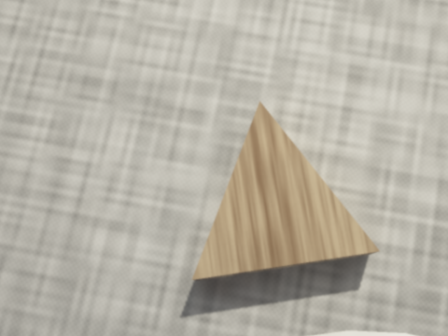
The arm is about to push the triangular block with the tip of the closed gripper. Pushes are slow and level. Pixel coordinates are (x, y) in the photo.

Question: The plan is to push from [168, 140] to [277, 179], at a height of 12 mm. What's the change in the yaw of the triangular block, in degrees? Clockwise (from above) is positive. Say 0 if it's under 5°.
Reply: 28
